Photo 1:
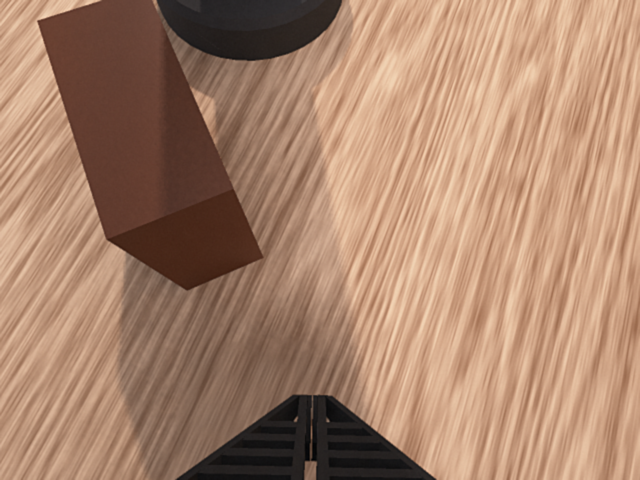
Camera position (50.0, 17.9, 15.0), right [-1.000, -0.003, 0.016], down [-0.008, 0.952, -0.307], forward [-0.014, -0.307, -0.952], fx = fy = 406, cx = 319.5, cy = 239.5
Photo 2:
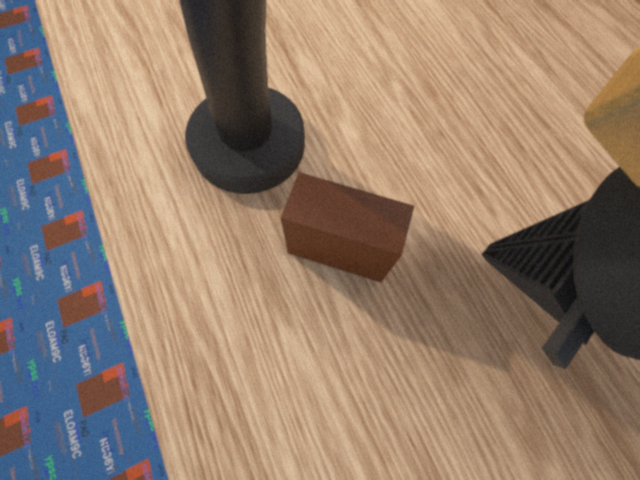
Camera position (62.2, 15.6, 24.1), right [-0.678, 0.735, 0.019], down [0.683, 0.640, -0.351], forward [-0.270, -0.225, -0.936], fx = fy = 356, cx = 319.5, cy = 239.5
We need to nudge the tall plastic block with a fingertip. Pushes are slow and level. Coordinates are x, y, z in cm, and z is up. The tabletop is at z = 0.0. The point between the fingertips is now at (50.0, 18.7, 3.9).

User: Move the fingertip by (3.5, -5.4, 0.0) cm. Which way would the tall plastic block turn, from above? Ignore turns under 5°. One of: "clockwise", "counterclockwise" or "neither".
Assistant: neither

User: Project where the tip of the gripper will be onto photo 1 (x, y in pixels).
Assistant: (196, 205)

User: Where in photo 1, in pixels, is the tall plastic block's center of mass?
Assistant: (169, 159)

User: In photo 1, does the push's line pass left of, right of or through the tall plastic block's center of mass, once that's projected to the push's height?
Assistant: Through it

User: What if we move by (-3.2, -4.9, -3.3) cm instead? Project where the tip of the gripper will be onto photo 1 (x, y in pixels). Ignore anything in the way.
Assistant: (399, 253)

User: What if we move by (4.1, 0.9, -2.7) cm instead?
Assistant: (180, 427)
